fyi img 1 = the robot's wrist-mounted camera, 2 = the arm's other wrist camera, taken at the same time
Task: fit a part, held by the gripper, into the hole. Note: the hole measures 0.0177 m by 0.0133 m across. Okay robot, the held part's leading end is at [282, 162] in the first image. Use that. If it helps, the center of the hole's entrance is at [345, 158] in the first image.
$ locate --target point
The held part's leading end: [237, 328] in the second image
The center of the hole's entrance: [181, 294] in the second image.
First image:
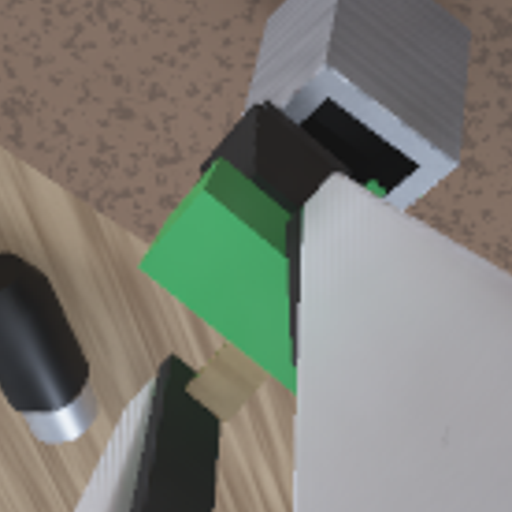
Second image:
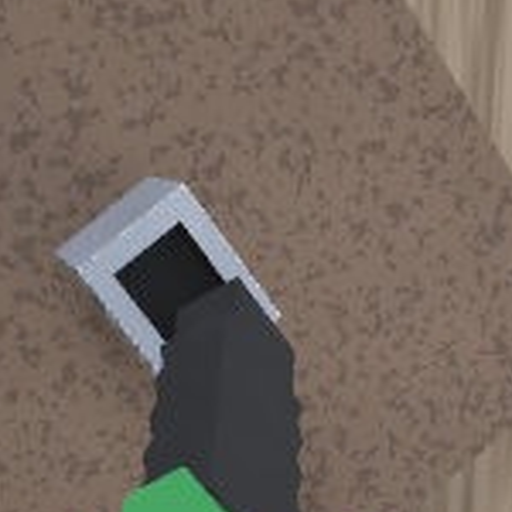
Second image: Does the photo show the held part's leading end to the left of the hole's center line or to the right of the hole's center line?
Right
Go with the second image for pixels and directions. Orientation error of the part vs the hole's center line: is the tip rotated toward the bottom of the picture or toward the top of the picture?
Up
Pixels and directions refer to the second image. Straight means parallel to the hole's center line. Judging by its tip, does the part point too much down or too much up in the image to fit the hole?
up
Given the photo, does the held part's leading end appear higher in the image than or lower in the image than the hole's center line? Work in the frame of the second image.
Lower
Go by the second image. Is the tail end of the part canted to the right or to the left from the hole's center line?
Left
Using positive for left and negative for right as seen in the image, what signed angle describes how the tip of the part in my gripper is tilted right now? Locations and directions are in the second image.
-14.3°
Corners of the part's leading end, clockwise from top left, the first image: [267, 100], [345, 167], [297, 223], [219, 157]
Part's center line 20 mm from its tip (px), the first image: [284, 194]
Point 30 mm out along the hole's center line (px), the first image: [321, 300]
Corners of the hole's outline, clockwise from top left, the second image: [112, 274], [180, 220], [248, 312], [183, 365]
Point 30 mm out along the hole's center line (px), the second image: [220, 317]
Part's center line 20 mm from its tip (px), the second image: [230, 401]
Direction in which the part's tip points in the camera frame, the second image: [-0.01, -0.68, 0.73]
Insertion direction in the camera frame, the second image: [-0.28, -0.31, 0.91]
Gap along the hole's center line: 5.5 mm
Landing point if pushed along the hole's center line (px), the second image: [229, 323]
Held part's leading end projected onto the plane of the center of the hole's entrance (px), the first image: [288, 138]
